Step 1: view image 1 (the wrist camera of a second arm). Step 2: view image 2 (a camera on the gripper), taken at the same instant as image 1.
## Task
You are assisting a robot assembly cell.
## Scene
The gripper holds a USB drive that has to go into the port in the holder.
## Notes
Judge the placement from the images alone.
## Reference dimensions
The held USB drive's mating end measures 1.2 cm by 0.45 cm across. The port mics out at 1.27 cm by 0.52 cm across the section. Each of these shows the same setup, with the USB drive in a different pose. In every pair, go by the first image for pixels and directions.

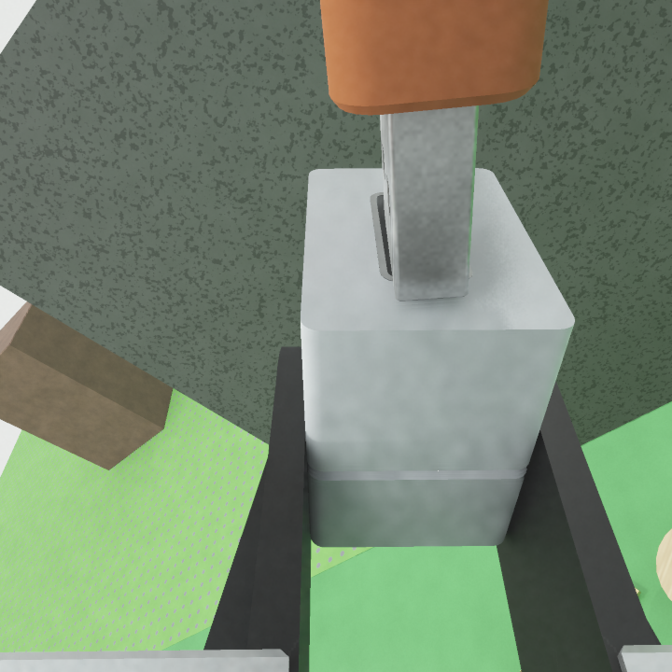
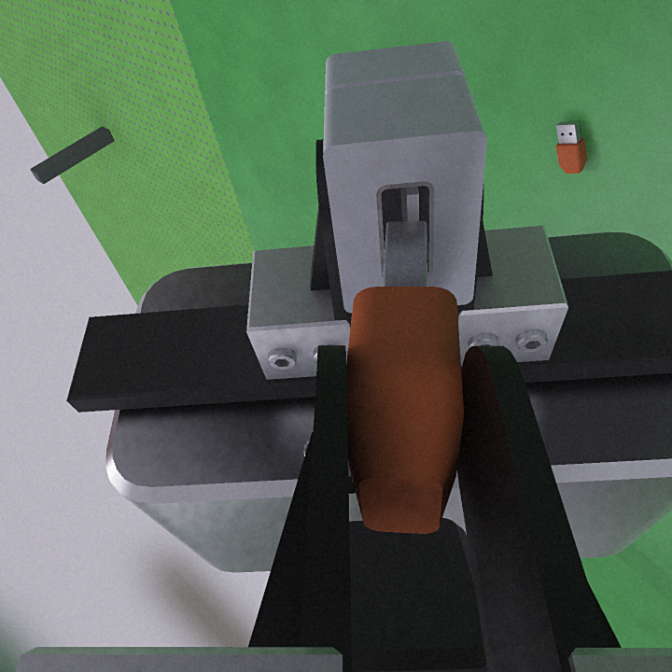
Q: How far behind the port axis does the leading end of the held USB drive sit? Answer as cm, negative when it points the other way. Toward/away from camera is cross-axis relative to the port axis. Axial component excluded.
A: -0.36
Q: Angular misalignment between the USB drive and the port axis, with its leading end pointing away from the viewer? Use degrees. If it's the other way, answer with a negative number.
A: 1
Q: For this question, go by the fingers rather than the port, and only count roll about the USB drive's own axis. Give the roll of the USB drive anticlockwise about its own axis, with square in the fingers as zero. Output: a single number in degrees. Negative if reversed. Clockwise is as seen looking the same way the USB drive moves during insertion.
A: 5
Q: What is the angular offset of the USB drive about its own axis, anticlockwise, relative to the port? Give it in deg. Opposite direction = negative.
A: -1
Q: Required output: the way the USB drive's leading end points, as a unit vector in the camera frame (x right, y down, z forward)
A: [0.10, 0.77, 0.63]

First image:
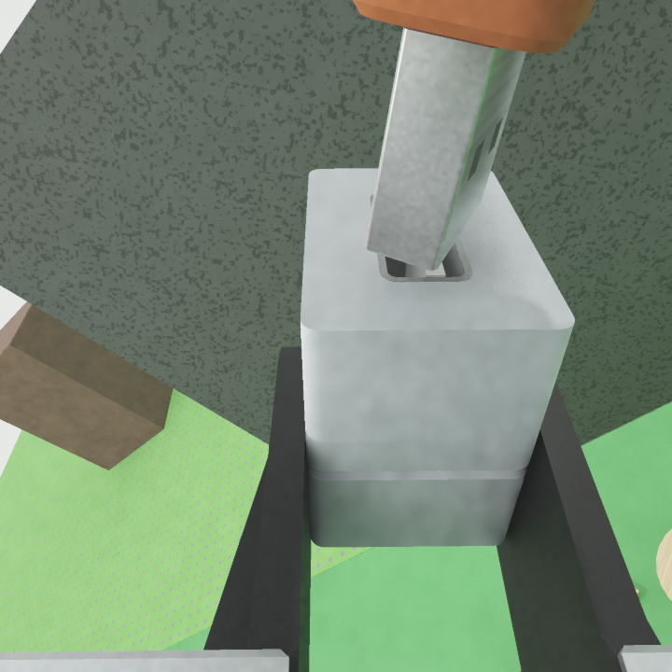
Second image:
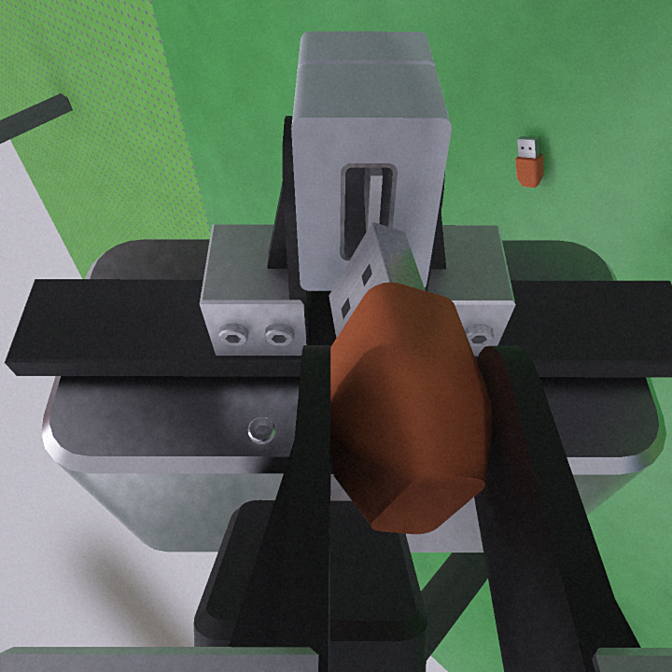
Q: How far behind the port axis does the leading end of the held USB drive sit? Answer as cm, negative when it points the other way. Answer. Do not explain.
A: -0.48
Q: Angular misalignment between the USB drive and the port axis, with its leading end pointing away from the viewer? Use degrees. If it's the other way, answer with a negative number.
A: -2
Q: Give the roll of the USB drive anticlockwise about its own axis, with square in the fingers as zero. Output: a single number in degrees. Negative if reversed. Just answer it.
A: -25
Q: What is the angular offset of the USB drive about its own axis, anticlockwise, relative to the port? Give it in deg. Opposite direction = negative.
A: -25
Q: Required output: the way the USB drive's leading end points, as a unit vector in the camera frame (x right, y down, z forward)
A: [-0.13, 0.79, 0.61]

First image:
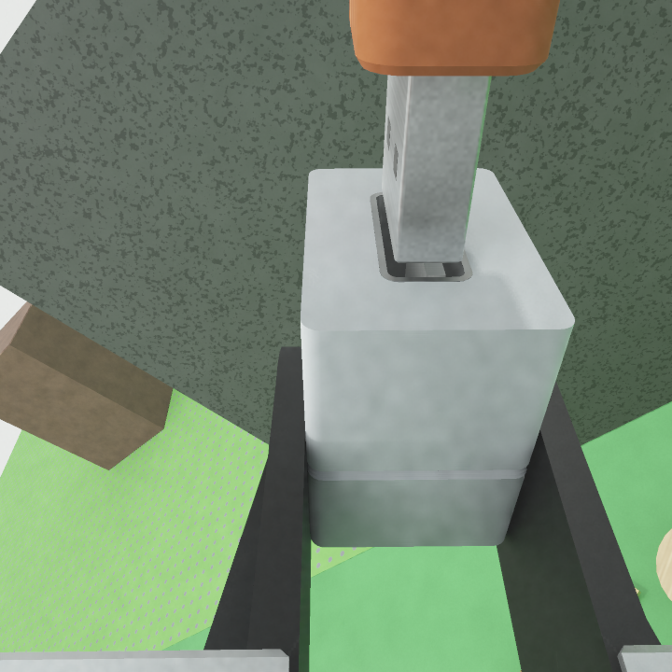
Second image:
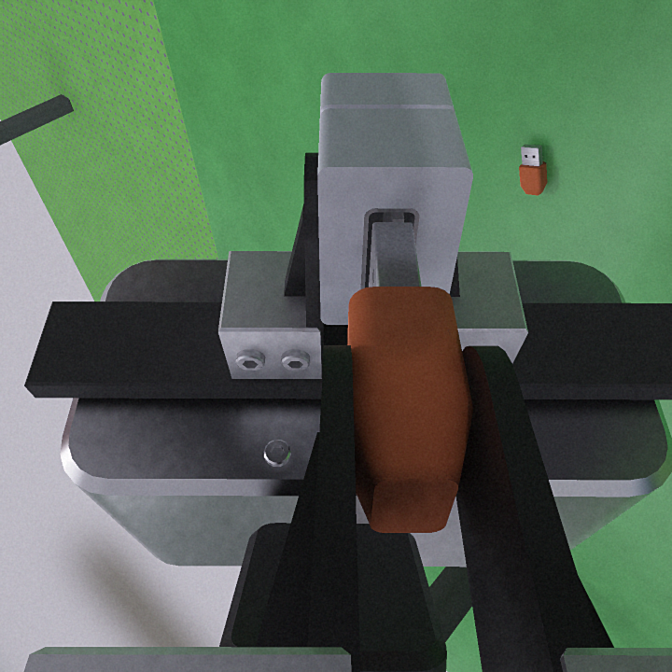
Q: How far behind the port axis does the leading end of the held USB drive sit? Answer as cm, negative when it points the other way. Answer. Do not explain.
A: -0.02
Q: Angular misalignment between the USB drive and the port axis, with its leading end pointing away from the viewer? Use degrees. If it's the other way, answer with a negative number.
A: 0
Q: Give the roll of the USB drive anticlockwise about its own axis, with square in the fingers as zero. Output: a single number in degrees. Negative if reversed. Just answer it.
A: 0
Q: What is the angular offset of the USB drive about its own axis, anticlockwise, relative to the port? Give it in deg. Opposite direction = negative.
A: 0
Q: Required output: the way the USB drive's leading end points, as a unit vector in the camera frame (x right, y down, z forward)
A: [0.00, 0.78, 0.62]

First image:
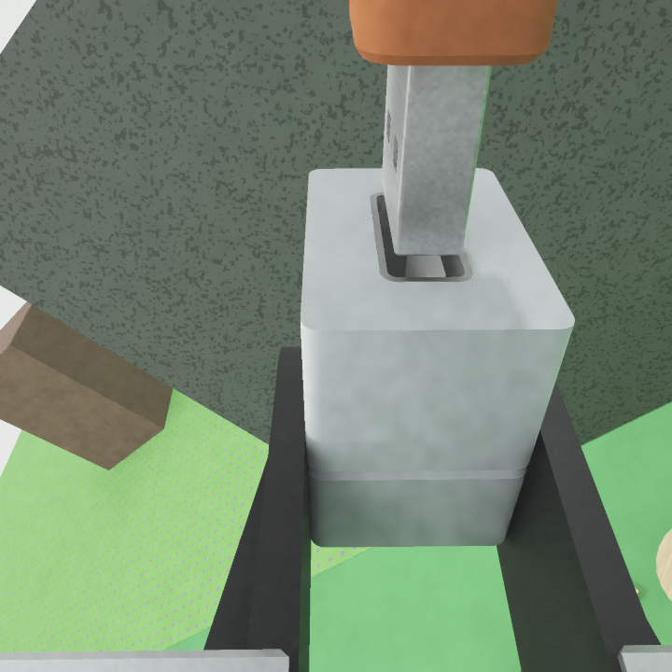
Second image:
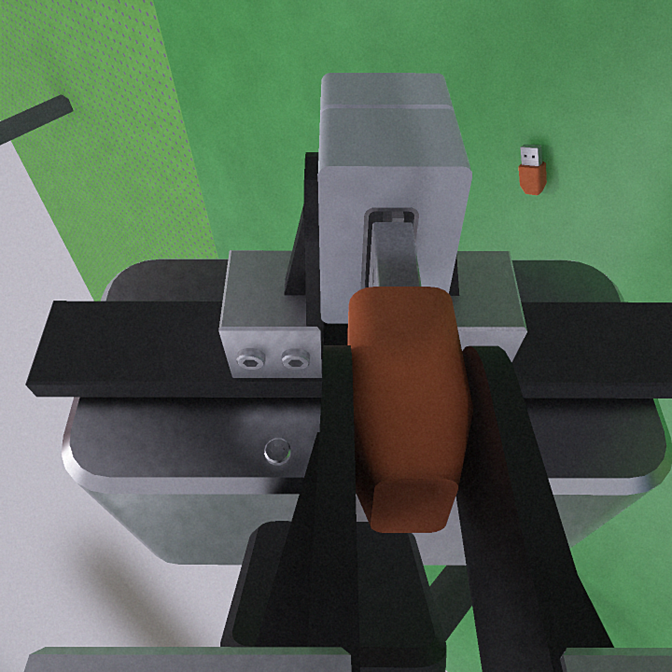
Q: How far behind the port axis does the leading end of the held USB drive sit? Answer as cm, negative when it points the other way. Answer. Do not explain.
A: 0.00
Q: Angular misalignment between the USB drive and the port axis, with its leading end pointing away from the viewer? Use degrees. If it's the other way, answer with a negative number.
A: 0
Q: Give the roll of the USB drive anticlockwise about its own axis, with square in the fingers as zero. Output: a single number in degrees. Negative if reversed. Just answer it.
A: 0
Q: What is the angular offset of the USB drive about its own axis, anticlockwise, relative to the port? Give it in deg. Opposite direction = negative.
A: 0
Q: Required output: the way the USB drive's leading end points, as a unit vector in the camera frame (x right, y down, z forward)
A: [0.00, 0.78, 0.62]

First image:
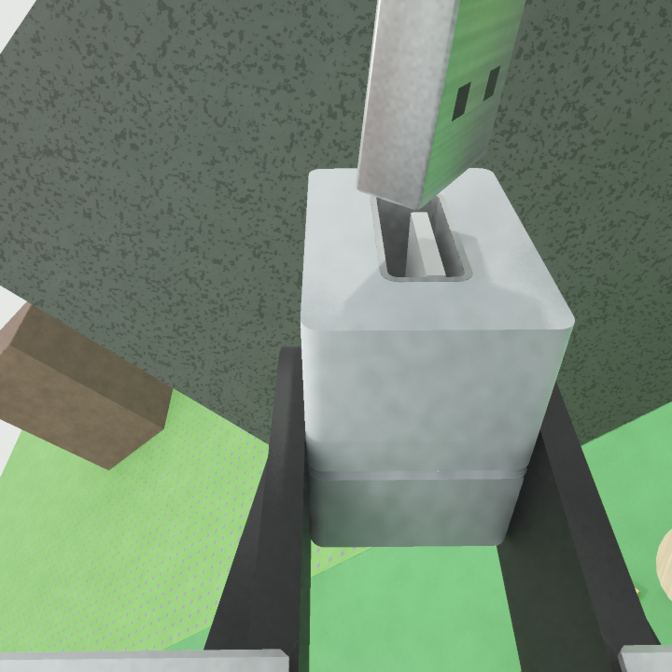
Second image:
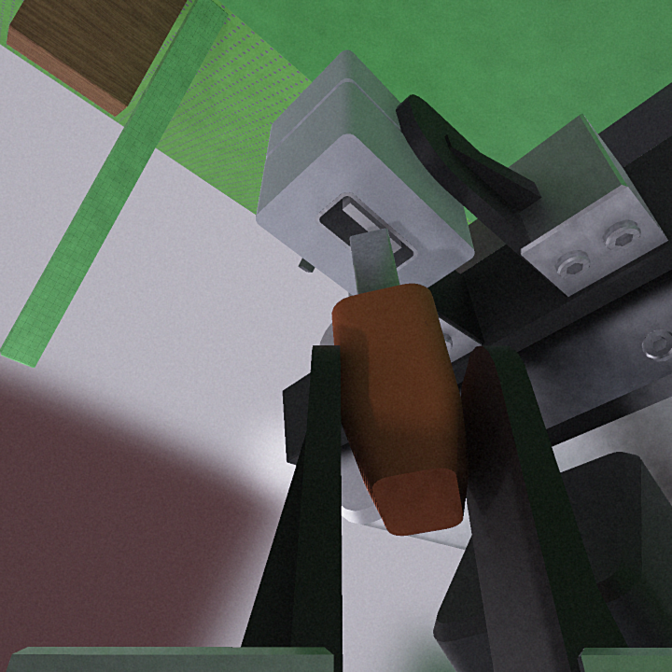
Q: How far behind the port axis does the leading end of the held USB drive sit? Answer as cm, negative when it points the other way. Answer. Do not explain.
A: -0.15
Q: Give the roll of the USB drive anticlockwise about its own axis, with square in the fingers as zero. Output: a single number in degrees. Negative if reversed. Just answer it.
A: 14
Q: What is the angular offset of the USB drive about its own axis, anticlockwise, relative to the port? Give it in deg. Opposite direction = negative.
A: -32
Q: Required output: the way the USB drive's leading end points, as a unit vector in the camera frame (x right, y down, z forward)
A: [-0.09, 0.77, 0.63]
